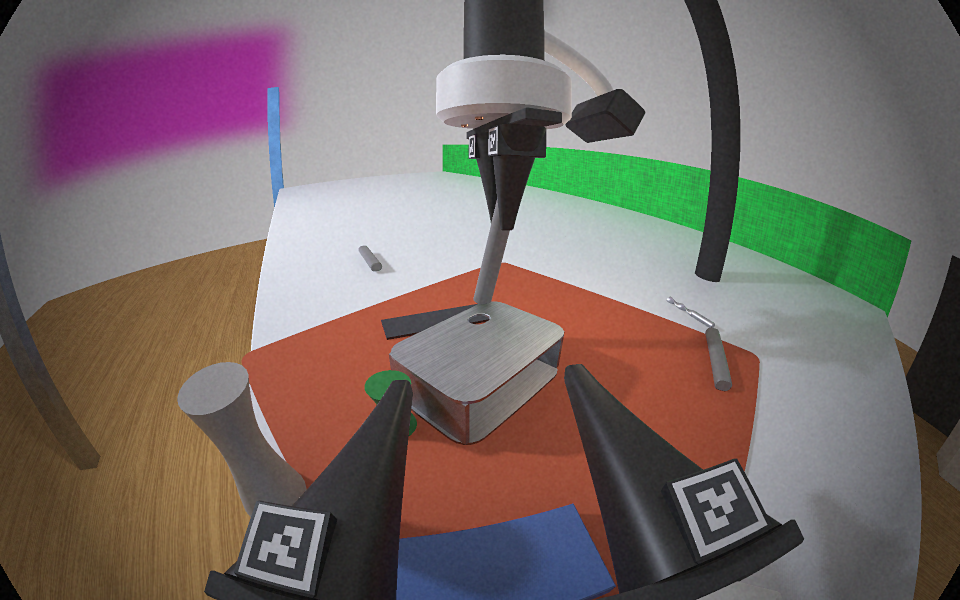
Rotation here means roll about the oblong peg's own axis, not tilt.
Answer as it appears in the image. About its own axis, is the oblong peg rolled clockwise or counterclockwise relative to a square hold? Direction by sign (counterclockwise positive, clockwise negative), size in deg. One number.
+23
